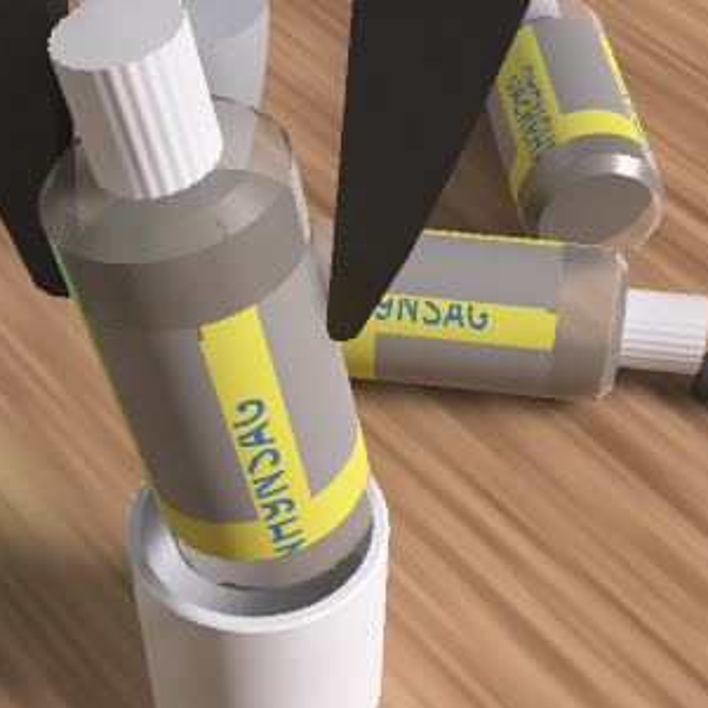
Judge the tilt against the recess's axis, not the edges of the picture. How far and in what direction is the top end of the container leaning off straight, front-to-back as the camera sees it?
3° away from the camera
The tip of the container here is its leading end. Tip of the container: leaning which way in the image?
Right
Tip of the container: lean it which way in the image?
Left
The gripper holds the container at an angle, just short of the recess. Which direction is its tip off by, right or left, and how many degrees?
Right, 10 degrees
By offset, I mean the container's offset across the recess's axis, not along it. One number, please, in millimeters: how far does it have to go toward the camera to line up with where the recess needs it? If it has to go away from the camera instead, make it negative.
-2.9 mm
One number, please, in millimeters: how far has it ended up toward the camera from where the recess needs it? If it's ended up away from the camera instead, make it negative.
+2.9 mm
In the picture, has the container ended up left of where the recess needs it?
No
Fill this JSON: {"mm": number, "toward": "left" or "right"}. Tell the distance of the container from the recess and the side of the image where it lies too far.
{"mm": 2.2, "toward": "right"}
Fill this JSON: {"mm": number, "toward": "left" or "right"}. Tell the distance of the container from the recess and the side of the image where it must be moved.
{"mm": 2.2, "toward": "left"}
